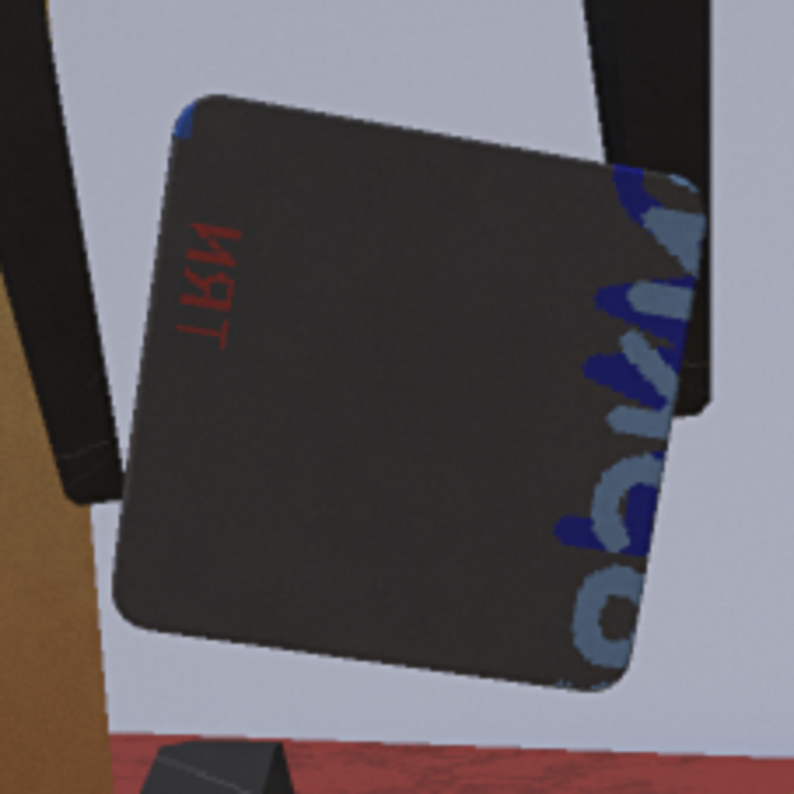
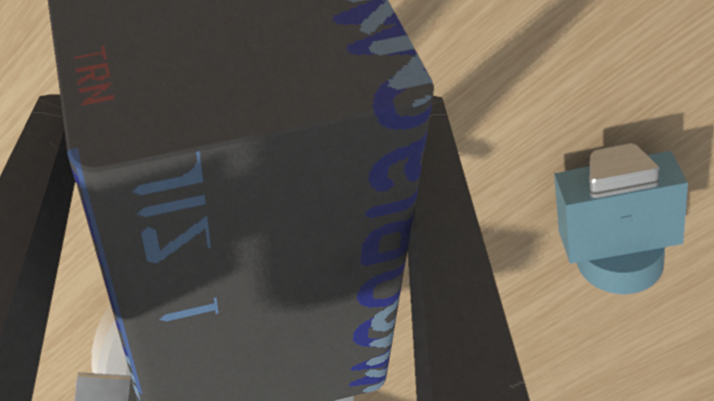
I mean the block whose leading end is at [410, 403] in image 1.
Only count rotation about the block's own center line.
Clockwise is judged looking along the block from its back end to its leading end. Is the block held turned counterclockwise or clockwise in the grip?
Counterclockwise

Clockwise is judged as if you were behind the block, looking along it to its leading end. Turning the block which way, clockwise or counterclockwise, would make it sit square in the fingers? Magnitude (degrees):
Clockwise, 17.1 degrees

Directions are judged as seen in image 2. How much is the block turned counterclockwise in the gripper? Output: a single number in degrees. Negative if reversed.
17.1

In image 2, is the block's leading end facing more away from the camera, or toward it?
Away
